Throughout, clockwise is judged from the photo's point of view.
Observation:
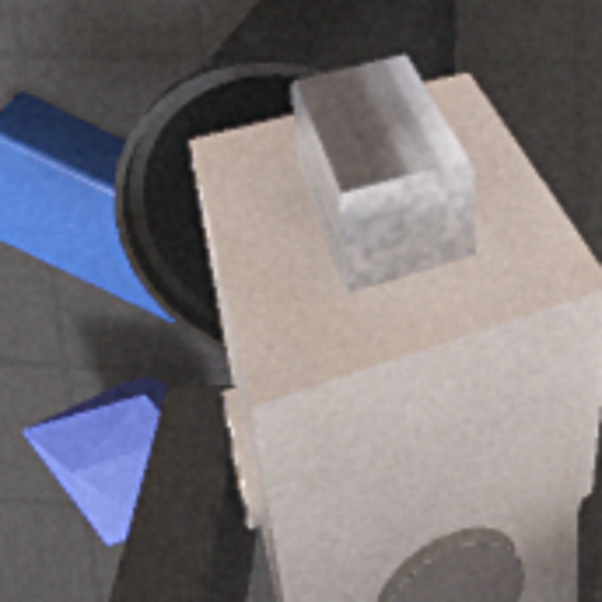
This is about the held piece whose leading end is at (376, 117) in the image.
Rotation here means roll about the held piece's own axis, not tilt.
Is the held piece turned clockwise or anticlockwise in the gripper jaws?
Anticlockwise
